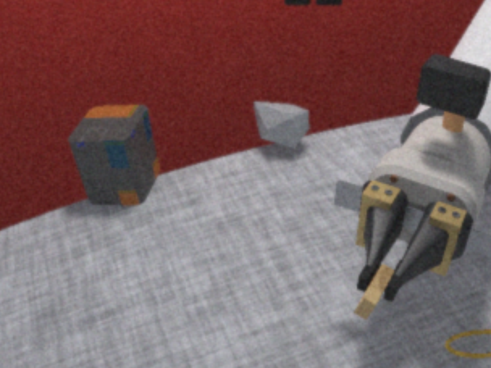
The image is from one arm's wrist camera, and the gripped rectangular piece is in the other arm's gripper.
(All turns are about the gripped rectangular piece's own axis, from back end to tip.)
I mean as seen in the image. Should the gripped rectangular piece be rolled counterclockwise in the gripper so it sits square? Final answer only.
yes
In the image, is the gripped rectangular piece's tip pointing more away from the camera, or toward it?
toward
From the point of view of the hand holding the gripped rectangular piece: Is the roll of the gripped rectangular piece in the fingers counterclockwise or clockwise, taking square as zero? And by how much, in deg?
16° counterclockwise
